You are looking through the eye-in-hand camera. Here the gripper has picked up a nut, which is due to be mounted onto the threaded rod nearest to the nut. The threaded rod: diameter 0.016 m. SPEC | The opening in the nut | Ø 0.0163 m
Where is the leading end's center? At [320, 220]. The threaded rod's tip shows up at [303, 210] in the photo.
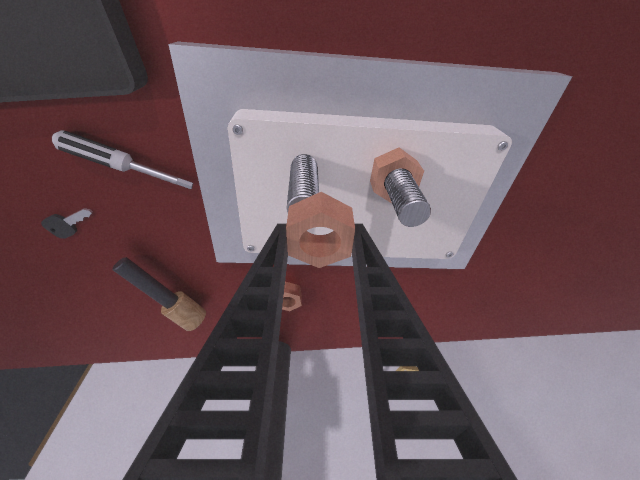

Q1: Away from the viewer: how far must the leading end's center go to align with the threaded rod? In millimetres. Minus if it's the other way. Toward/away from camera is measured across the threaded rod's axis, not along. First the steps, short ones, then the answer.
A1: Leading end at [320, 220], threaded rod at [303, 210]
Gap along the axis ≈ 13.1 mm
Pushed straight on, it lands at [319, 203]
Its miss has a component of 6.0 px toward the viewer
Scale that way ≈ 1.82 px/mm
Offset = 6.0 / 1.82 = 3.3 mm
Answer: 3.3

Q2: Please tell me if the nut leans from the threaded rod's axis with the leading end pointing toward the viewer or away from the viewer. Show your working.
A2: Leading end at [320, 220]
10 mm back along its center line: [320, 236]
If it were straight, that would be at [320, 235]
The difference has a component of 1.1 px away from the viewer
At about 1.96 px/mm, that's 1.1 / 1.96 = 0.6 mm
Its back end leans asin(0.6 / 10) = 3° that way, so its leading end points toward the viewer
Answer: toward
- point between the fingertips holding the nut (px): [320, 231]
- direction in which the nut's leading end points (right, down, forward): [0.00, -0.68, 0.73]
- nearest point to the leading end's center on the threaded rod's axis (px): [302, 227]
